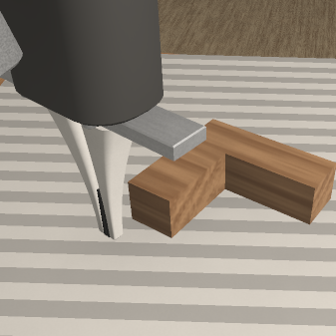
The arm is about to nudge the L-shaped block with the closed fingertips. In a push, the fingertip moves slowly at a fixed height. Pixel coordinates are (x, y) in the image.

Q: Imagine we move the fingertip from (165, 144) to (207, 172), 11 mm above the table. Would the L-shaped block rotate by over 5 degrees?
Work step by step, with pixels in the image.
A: In the image, it goes mostly right.
The center of mass is at (229, 174).
The push's line passes below the center of mass.
Pushing right, below the center of mass, turns it counterclockwise.
Answer: Yes.
